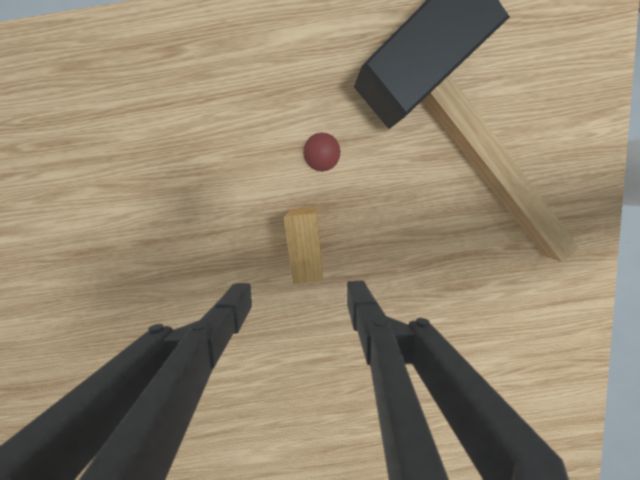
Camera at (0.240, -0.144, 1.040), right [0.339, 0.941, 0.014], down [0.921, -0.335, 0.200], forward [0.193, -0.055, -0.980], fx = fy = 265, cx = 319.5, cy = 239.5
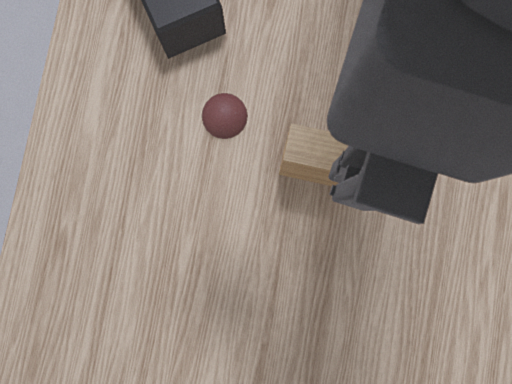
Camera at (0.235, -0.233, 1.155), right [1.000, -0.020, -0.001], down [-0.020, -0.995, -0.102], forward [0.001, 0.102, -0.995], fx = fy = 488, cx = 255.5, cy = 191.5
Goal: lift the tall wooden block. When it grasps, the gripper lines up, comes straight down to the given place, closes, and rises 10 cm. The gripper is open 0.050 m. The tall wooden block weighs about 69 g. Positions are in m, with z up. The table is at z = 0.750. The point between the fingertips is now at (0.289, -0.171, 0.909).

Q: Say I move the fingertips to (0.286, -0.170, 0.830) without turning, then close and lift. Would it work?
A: No
